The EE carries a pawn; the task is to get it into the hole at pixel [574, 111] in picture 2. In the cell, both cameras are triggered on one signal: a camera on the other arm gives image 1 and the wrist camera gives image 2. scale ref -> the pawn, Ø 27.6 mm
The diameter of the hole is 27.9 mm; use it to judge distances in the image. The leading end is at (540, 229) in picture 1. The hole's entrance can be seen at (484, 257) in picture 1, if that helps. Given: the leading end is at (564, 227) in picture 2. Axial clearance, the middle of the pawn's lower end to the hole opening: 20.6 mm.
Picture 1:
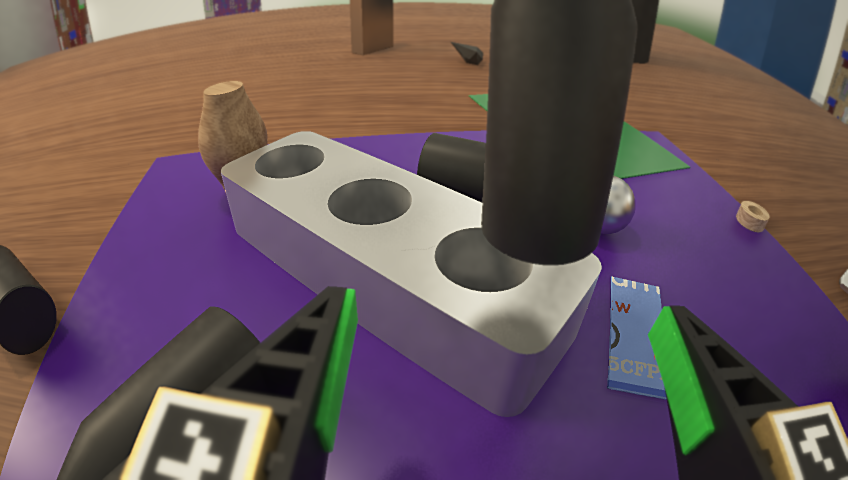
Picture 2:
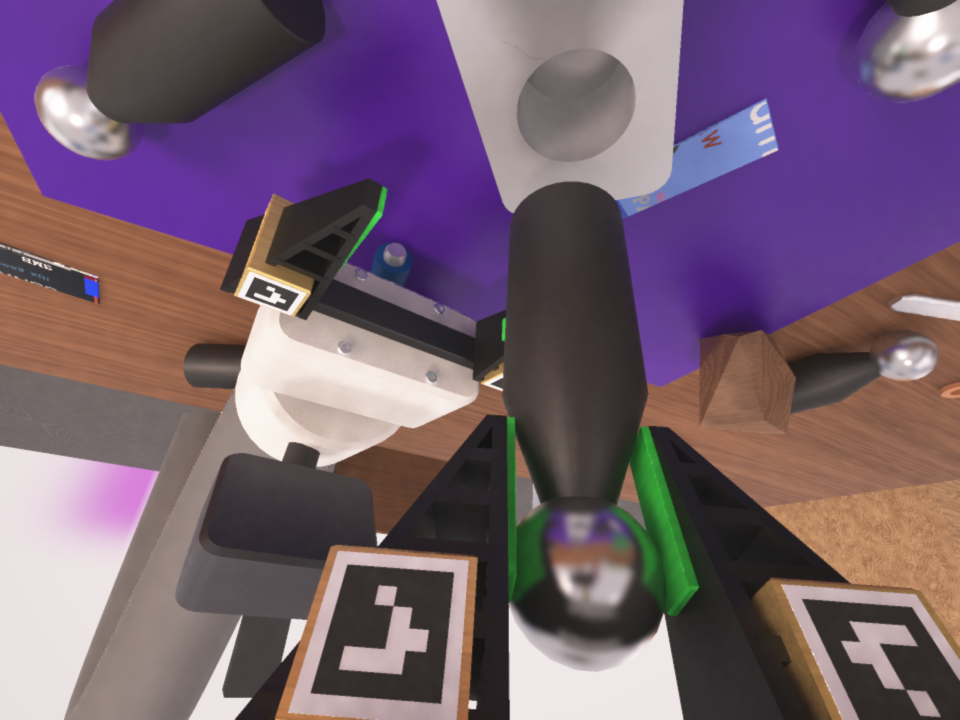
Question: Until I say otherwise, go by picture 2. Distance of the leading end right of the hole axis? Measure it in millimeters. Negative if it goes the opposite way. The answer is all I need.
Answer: -3.6
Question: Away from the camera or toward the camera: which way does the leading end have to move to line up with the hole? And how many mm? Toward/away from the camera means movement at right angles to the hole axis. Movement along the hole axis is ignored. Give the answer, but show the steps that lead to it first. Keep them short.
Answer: Picture 2: leading end at (564, 227), hole at (574, 111)
Picture 1: leading end at (540, 229), hole at (484, 257)
Let g be the gap along the axis, d the offset away from picture 2's camera, and s the offset to the right in picture 2
s ≈ -3.6 mm
In picture 2 it looks 25.2 mm out along the axis: 0.54 g + 0.84 d + 0.02 s = 25.2
In picture 1 it looks 8.0 mm out along the axis: 0.77 g - 0.35 d + 0.53 s = 8.0
Solving: g = 20.5 mm, d = 16.9 mm
Final answer: 16.9 mm toward
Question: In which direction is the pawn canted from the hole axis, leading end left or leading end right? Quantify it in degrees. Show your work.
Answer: Leading end at (564, 227)
50 mm back along its center line: (573, 406)
If it were straight, that would be at (570, 413)
The difference has a component of 3.1 px right
At about 5.23 px/mm, that's 3.1 / 5.23 = 0.6 mm
Its tail end leans asin(0.6 / 50) = 1° that way, so its leading end points left
Final answer: 1 deg left
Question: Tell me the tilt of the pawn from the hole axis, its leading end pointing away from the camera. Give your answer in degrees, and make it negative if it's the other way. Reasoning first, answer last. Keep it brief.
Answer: If it were straight, the pawn would be seen about 45° from end-on
It's seen about 42° from end-on
Its tail end leans 45 - 42 = 3° toward the camera, so its leading end points away from the camera
Final answer: 3
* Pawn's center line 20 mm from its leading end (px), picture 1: (551, 149)
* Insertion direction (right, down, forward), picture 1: [-0.02, 0.79, 0.62]
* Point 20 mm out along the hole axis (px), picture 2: (577, 167)
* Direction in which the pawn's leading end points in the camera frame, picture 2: [0.07, -0.84, 0.53]
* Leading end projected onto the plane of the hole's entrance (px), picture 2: (563, 172)
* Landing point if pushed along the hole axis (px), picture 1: (526, 293)
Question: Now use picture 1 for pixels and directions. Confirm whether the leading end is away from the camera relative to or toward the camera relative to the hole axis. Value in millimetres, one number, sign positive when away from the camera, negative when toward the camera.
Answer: -11.5
